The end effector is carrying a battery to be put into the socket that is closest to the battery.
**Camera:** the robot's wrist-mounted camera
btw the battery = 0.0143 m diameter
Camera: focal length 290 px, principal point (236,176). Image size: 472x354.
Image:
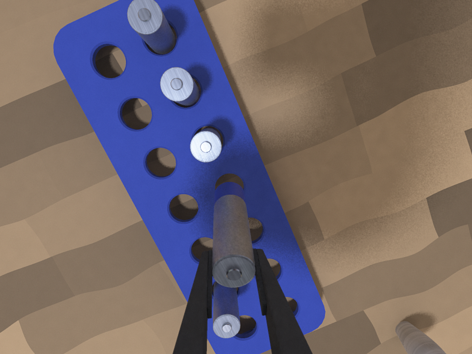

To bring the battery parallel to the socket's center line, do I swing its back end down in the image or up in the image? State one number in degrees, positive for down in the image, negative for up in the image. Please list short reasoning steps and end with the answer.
Tip at (229,194)
50 mm back along its center line: (233,272)
If it were straight, that would be at (235,236)
The difference has a component of 38.4 px down in the image
At about 2.95 px/mm, that's 38.4 / 2.95 = 13.0 mm
Its back end leans asin(13.0 / 50) = 15° that way, so its tip points up in the image
Final answer: -15
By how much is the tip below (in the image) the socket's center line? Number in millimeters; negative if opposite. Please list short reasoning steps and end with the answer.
Tip at (229,194), socket at (229,188)
Gap along the axis ≈ 29.7 mm
Pushed straight in, it lands at (227,181)
Its miss has a component of 6.6 px up in the image
Scale that way ≈ 1.69 px/mm
Offset = 6.6 / 1.69 = 3.9 mm
Final answer: -3.9
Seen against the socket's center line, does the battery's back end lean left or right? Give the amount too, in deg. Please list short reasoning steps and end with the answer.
Tip at (229,194)
50 mm back along its center line: (233,272)
If it were straight, that would be at (235,236)
The difference has a component of 1.6 px left
At about 3.17 px/mm, that's 1.6 / 3.17 = 0.5 mm
Its back end leans asin(0.5 / 50) = 1° that way, so its tip points right
Final answer: left, 1 deg
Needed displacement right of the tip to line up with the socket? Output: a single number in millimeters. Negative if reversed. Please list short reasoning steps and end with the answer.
Tip at (229,194), socket at (229,188)
Gap along the axis ≈ 29.7 mm
Pushed straight in, it lands at (227,181)
Its miss has a component of 2.3 px left
Scale that way ≈ 1.73 px/mm
Offset = 2.3 / 1.73 = 1.3 mm
Final answer: 1.3
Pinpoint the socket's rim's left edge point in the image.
(214,188)
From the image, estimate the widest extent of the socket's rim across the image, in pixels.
29 px
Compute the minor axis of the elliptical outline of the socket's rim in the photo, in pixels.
28 px
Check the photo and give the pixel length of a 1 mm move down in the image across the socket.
1.7
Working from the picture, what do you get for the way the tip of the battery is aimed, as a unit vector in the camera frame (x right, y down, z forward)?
[-0.05, -0.45, 0.89]
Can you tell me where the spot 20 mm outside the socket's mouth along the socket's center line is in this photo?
(231,197)
